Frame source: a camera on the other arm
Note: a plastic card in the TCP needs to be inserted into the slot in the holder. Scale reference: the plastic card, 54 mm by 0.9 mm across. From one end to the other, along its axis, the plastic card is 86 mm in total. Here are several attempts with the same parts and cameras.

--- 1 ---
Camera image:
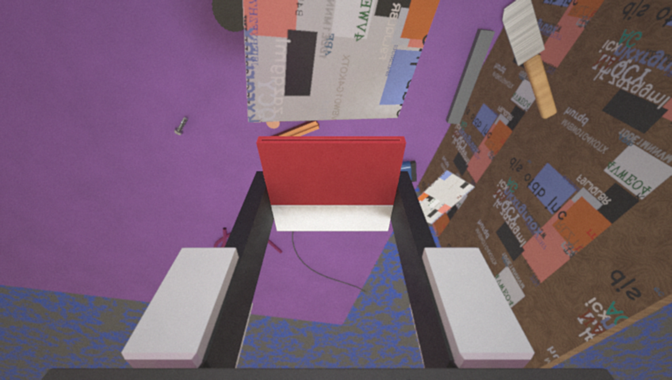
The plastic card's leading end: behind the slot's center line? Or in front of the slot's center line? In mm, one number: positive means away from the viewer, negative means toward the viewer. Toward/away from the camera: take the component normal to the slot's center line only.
-7.0

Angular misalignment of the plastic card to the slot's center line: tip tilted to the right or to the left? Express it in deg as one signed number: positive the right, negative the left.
-10
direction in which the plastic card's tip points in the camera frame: [-0.17, 0.72, 0.68]

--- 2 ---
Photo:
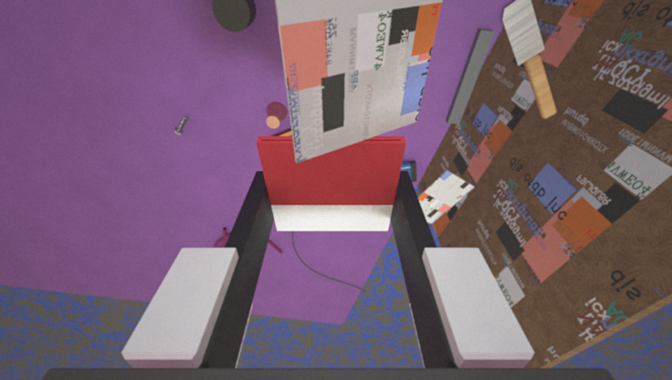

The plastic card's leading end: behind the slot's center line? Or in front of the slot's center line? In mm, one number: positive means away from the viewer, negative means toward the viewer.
-3.2

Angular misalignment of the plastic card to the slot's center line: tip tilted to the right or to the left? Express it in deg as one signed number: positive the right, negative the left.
0
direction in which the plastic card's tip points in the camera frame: [0.00, 0.73, 0.68]

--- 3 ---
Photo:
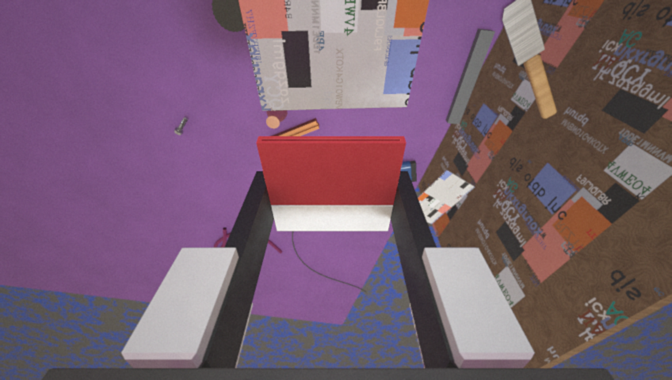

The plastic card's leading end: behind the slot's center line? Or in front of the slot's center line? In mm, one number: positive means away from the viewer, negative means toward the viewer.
3.9

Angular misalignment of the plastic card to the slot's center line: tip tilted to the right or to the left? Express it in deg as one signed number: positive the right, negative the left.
0
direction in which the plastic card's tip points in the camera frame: [0.00, 0.68, 0.73]

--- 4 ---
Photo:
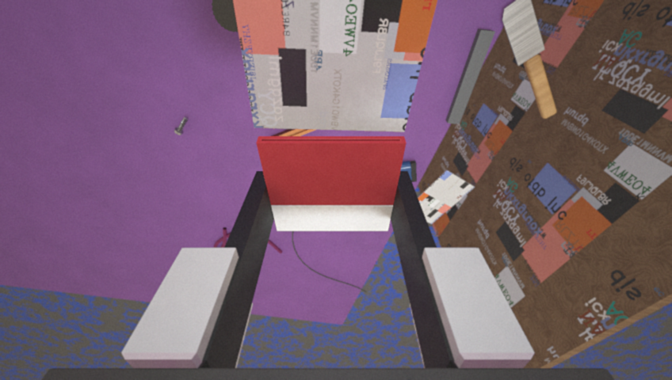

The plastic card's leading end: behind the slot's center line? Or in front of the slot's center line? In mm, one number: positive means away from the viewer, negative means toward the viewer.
-4.9

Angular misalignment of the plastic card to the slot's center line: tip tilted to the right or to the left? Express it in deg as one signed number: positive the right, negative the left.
-3
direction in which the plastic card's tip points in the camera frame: [-0.05, 0.73, 0.68]

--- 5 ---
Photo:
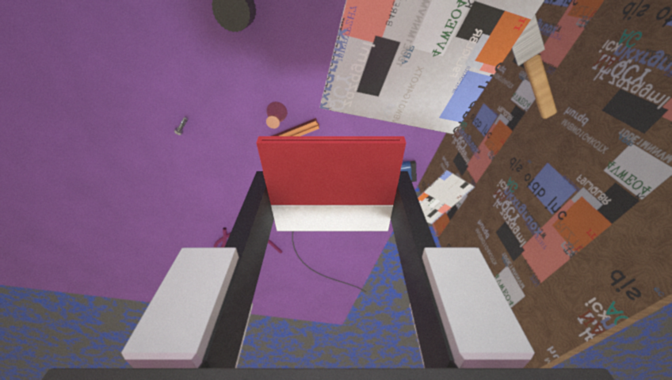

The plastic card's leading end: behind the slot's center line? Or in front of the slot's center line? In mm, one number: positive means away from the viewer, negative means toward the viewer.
2.5

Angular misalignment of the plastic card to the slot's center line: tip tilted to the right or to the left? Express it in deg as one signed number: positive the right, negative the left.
-15
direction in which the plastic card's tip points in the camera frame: [-0.26, 0.67, 0.70]

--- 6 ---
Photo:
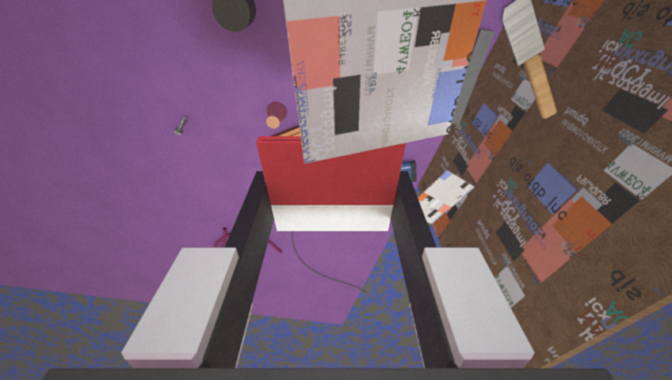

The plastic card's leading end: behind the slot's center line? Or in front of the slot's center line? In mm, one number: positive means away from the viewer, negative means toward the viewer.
-10.3

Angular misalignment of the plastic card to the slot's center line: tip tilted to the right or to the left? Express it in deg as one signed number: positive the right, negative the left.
1
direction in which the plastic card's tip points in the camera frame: [0.02, 0.72, 0.69]

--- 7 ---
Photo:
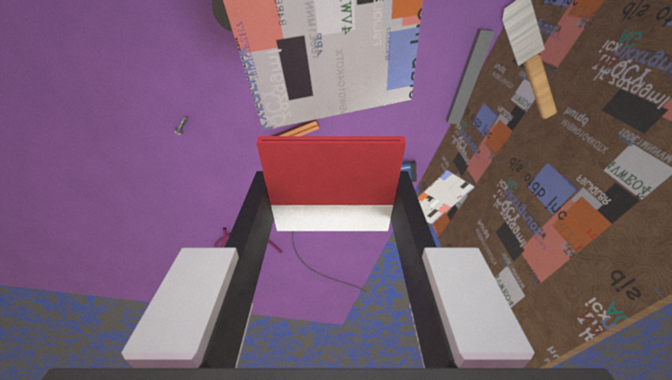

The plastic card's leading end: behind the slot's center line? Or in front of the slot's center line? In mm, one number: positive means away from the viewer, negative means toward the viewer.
-2.9

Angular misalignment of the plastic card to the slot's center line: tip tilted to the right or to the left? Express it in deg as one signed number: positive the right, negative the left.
5
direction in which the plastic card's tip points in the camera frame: [0.08, 0.70, 0.70]

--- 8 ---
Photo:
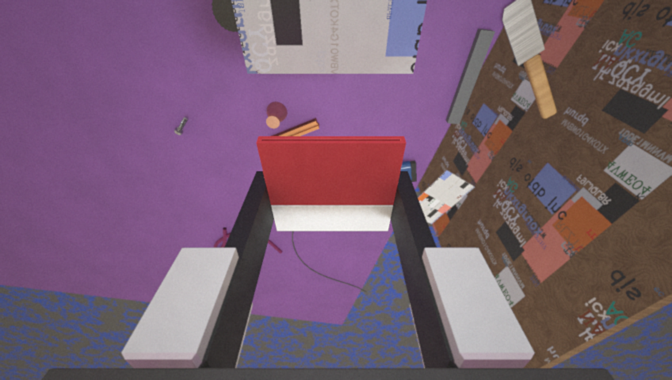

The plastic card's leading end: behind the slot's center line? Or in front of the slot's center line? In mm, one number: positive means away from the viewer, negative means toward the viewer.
0.0

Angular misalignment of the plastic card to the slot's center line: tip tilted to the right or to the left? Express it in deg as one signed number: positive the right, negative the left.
0
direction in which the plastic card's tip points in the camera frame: [0.00, 0.71, 0.70]
